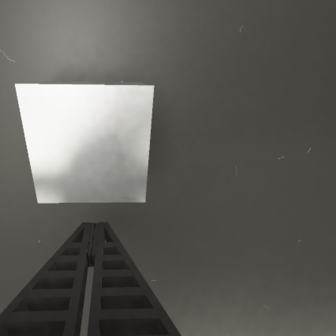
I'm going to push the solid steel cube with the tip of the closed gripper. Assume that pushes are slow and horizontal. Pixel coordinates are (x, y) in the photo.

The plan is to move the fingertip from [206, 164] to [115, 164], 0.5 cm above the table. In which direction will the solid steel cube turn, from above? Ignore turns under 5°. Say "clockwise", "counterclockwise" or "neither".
clockwise
